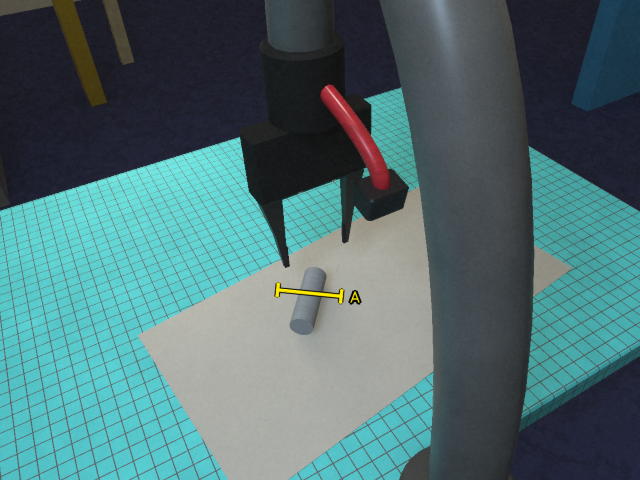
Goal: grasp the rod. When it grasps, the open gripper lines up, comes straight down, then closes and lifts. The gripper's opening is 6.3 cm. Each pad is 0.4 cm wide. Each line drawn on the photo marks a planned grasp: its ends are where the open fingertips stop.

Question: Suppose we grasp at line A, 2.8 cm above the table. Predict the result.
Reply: The fingers miss it, and close on air.
